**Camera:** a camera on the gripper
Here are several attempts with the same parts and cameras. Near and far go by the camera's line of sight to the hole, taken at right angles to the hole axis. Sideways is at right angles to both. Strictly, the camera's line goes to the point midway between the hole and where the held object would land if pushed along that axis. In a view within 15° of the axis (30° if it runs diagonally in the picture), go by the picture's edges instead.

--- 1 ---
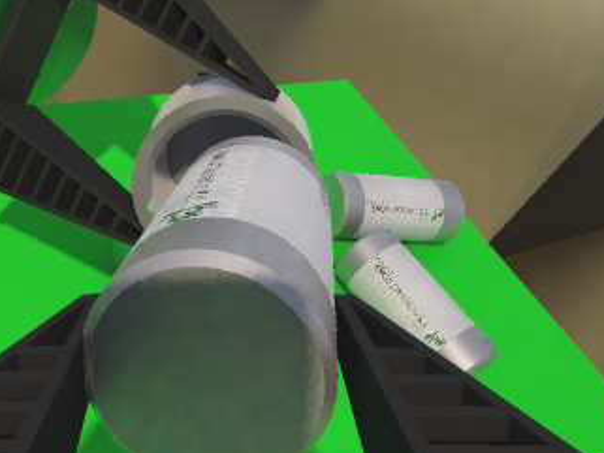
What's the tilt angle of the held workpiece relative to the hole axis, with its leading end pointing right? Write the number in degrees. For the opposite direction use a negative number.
5
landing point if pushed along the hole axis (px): [253, 190]

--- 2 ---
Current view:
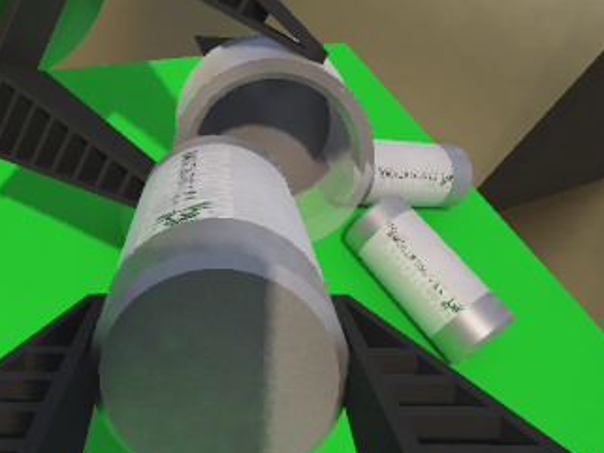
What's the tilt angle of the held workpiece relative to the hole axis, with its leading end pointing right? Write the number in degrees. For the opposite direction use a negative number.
-1
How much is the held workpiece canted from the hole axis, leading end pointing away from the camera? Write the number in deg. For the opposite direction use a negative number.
3
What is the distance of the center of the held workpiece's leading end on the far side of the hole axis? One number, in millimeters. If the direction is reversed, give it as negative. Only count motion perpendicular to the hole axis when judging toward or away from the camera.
10.1
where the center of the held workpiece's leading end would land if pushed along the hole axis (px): [216, 198]

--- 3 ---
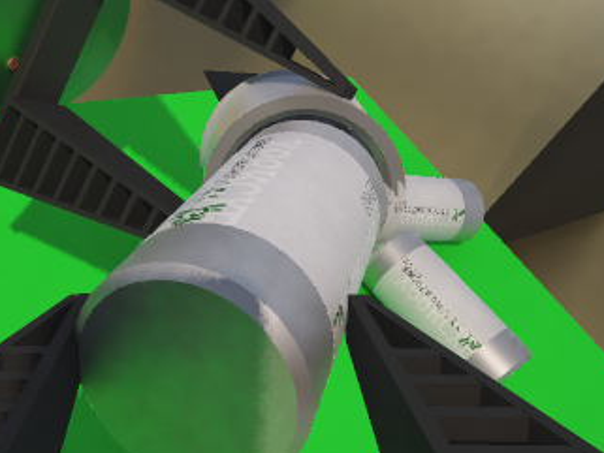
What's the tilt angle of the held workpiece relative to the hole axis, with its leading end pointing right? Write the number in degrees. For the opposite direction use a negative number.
20
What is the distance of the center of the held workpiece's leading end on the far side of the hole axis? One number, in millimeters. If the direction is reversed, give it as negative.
-2.3
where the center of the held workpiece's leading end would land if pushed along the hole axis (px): [303, 185]

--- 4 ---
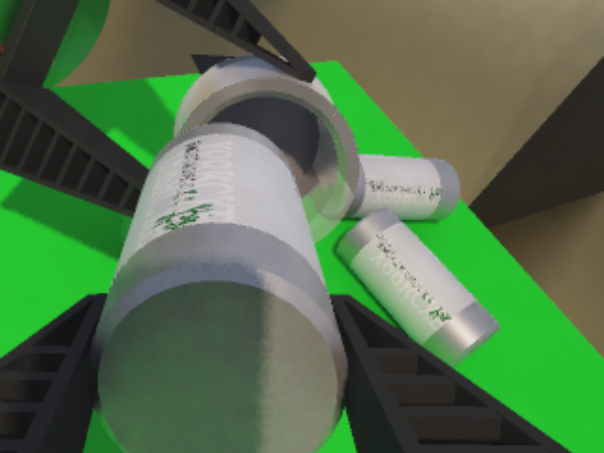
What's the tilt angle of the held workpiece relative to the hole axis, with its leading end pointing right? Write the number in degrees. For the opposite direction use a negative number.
1
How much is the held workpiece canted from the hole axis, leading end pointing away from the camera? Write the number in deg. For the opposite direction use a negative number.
-2
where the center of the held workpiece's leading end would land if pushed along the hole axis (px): [219, 174]
